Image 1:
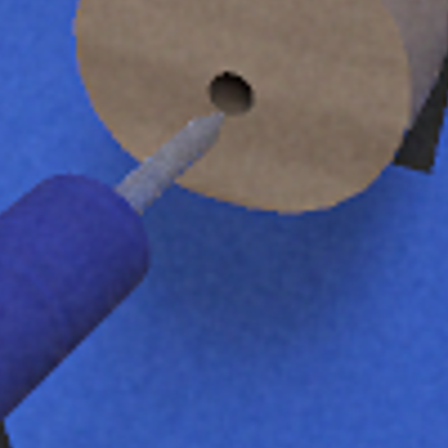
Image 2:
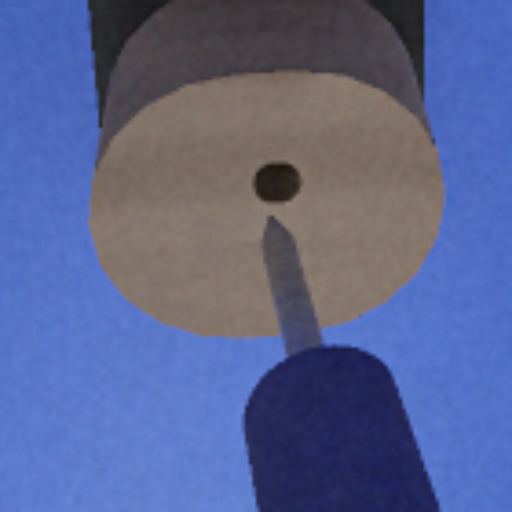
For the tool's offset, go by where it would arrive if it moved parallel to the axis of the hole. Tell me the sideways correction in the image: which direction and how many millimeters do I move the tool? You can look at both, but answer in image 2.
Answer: Right, 0.7 mm
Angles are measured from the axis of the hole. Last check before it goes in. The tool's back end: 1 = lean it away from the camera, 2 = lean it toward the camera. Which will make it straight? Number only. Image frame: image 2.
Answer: 1
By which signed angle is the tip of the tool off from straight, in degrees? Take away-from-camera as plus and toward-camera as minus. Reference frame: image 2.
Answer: +2°
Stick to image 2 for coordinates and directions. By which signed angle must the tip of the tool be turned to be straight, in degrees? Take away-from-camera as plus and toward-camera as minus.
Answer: -2°
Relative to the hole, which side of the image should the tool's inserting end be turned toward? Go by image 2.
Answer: Right
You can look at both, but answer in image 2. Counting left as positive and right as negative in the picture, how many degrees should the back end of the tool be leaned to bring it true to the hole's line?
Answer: 6°
